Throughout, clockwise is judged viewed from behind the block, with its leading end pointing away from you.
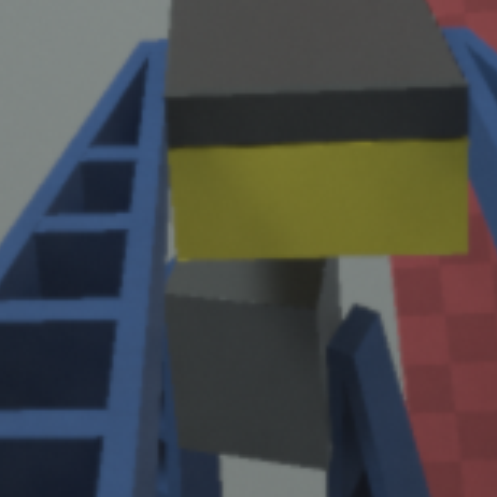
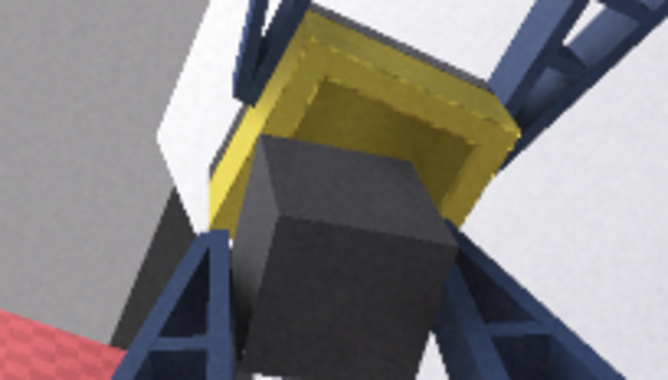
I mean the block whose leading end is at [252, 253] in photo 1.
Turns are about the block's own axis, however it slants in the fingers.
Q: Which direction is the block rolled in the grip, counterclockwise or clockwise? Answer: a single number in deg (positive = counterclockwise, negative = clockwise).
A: -16.1
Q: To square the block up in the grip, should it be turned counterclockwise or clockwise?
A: Counterclockwise
